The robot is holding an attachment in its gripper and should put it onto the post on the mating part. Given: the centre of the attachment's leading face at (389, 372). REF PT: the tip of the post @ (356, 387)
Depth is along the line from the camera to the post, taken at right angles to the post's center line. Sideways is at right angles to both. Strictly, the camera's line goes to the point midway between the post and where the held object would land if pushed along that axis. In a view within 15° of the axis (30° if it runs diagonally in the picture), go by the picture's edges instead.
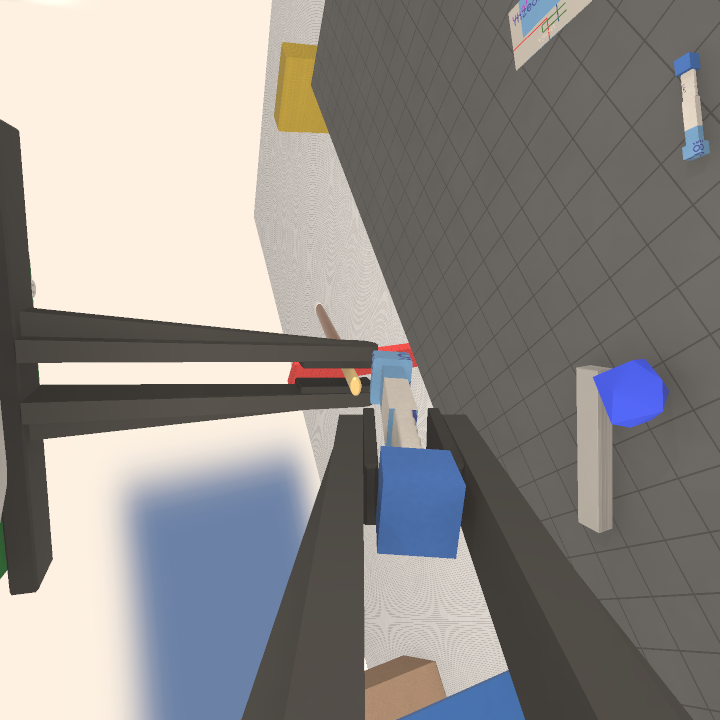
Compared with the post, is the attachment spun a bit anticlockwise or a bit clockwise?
clockwise
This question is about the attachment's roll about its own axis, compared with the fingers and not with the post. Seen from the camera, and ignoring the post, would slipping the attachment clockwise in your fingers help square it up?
No
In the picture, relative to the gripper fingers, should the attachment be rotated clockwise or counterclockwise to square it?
It should be rotated counterclockwise.
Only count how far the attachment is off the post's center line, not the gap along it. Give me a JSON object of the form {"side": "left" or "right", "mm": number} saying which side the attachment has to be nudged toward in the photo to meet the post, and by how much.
{"side": "left", "mm": 8.9}
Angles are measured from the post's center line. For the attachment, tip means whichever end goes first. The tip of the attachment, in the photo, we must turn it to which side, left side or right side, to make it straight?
left
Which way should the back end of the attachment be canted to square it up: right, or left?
It should be canted right.
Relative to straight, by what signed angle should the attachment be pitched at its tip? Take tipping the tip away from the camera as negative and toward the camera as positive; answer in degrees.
+5.1°
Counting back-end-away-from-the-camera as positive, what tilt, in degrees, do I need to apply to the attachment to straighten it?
5.1 degrees
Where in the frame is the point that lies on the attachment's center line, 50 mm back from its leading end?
(409, 468)
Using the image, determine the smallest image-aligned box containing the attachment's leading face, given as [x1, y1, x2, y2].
[369, 349, 409, 395]
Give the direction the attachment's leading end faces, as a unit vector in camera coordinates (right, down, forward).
[0.02, -0.24, 0.97]
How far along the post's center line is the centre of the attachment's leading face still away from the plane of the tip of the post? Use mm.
2.1 mm
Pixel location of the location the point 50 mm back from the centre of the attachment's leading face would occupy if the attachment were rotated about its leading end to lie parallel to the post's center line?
(463, 469)
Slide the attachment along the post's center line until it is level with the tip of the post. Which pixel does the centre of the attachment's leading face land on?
(387, 370)
